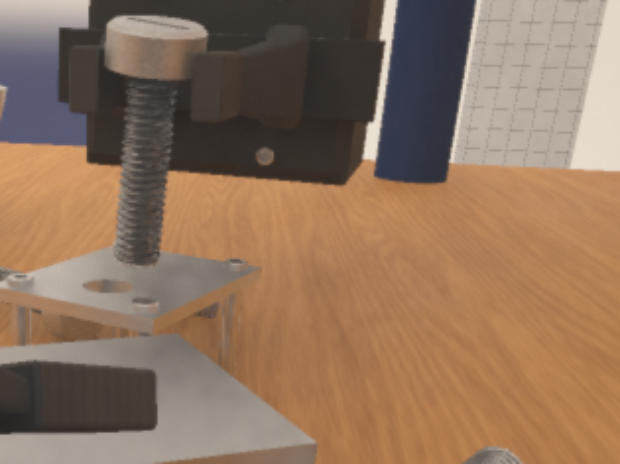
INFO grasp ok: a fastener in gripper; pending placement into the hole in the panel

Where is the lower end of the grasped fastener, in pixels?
x=136, y=260
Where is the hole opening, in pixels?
x=108, y=286
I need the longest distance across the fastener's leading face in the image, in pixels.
44 px
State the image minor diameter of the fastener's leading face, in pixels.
17 px
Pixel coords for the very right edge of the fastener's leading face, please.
x=158, y=261
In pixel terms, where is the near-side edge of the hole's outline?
x=107, y=293
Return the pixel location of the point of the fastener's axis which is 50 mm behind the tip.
x=155, y=55
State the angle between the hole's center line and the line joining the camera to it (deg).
75.0°
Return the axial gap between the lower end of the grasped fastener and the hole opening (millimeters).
4.3 mm
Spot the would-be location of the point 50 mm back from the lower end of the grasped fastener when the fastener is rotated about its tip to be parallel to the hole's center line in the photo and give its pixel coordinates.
x=144, y=50
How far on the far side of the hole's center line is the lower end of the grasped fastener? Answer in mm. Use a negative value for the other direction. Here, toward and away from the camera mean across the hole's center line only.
10.9
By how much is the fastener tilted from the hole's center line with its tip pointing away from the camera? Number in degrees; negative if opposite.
9.5
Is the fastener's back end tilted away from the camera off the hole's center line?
No
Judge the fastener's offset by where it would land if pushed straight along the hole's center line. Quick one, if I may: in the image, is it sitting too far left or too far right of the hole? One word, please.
right
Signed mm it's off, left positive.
-6.8 mm
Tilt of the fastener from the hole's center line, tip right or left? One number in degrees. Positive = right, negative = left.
-2.6
